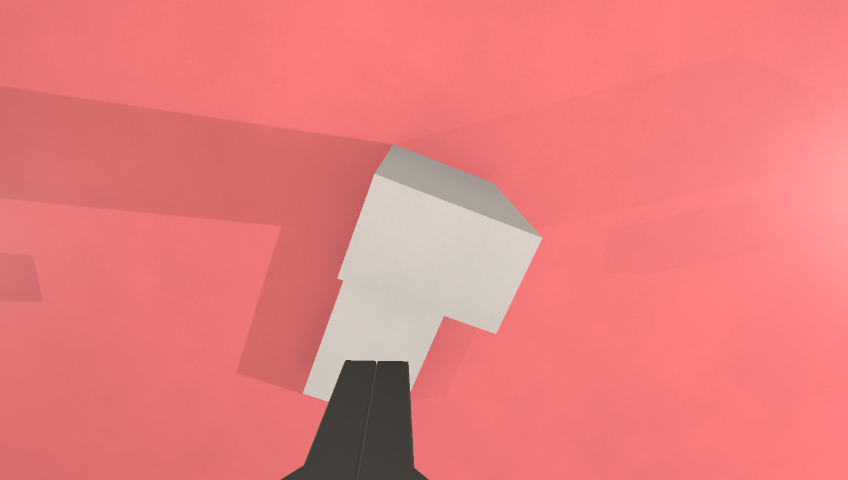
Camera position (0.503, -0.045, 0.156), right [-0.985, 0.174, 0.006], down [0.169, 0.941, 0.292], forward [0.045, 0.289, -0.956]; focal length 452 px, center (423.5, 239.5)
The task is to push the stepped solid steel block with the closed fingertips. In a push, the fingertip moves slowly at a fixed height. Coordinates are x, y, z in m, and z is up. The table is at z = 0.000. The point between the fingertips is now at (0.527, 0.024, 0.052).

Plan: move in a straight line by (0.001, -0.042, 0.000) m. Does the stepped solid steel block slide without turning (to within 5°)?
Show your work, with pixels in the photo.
The push goes from (376, 386) to (336, 239).
In the photo, it goes mostly up.
The center of mass is at (413, 261). Projected to the push's height, it's at (411, 300).
The push's line passes left of the center of mass.
Pushing up, left of the center of mass, turns it clockwise.
Answer: No.
